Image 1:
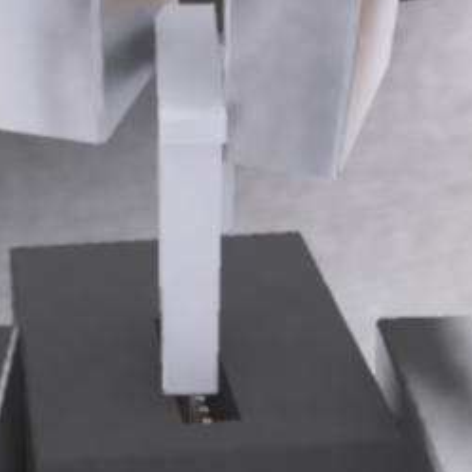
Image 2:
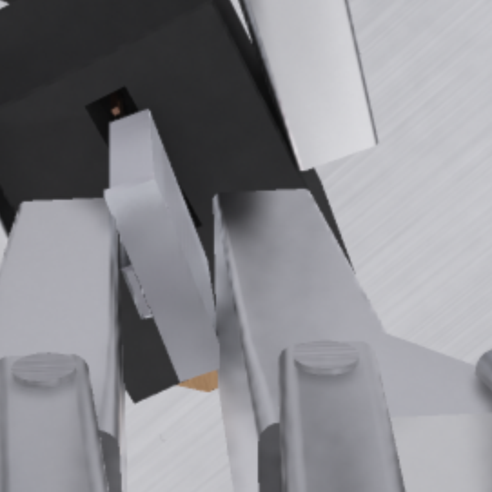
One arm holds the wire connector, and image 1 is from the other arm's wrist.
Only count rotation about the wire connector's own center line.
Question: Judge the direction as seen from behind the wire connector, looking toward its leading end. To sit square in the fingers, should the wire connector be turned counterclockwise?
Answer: No
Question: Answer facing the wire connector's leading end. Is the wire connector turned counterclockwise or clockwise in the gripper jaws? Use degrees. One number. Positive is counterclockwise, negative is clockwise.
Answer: -18
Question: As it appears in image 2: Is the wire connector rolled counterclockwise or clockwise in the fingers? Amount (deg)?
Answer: Counterclockwise, 18°
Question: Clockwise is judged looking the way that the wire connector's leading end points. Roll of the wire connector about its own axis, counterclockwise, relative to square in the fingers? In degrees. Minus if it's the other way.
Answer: 18
